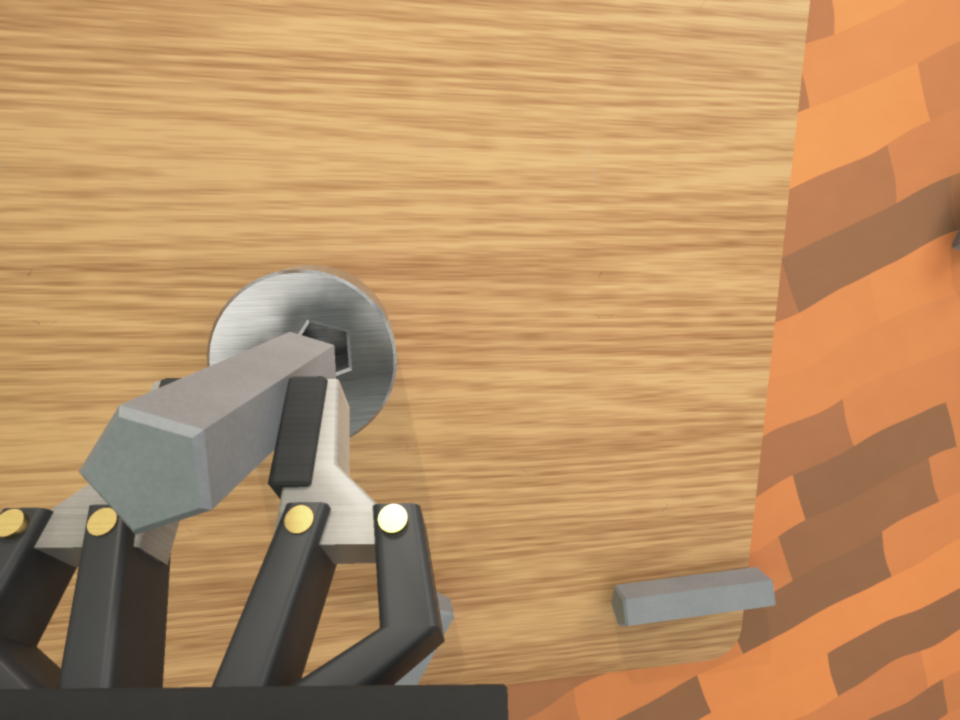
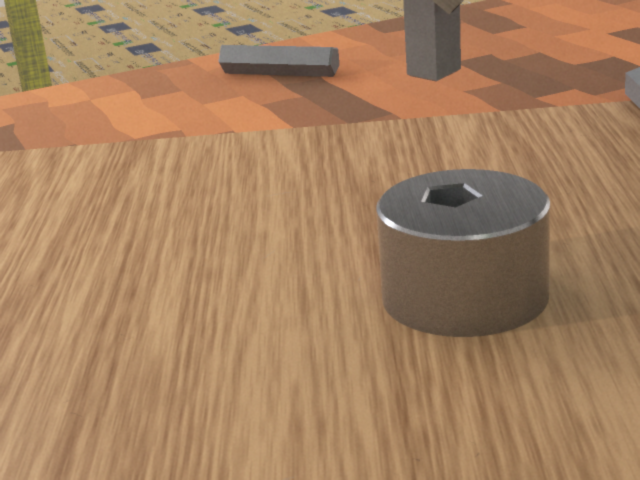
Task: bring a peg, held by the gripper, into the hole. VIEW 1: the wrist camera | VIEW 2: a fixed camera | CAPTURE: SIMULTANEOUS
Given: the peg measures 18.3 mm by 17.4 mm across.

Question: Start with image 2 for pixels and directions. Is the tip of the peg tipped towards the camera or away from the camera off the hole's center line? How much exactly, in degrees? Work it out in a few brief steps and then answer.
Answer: Tip at (432, 70)
20 mm back along its center line: (430, 15)
If it were straight, that would be at (430, 12)
The difference has a component of 2.7 px towards the camera
At about 0.76 px/mm, that's 2.7 / 0.76 = 3.6 mm
Its back end leans asin(3.6 / 20) = 10° that way, so its tip points away from the camera
=> away, 10°
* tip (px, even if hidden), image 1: (305, 367)
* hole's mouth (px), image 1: (321, 351)
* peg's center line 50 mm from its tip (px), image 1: (220, 423)
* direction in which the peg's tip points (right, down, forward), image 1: [0.00, -0.18, 0.98]
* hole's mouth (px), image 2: (450, 194)
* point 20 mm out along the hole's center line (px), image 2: (448, 142)
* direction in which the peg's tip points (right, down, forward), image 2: [0.09, 0.81, 0.58]
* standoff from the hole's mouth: 46.2 mm
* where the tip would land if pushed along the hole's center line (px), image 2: (437, 195)
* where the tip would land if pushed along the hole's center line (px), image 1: (321, 338)
